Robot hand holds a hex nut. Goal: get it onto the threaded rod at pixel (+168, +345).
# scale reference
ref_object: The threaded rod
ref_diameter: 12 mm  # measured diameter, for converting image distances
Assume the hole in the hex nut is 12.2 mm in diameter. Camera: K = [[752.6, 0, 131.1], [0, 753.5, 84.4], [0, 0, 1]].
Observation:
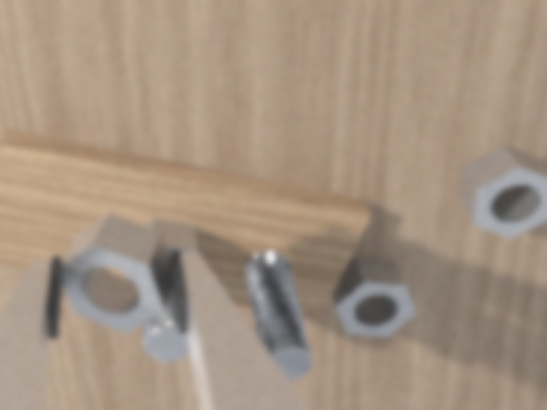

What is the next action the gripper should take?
Tilt the hex nut's rear end 16 deg right, pivoting on its leading end. Shift the hex nut 9.1 mm right and 29.6 mm to the far side. Then guide it straight on.
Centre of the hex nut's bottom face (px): [125, 255]
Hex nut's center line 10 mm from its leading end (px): [110, 289]
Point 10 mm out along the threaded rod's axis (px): [169, 382]
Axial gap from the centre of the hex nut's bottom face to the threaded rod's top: 3.0 mm
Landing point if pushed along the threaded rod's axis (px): [125, 245]
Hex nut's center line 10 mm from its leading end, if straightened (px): [124, 291]
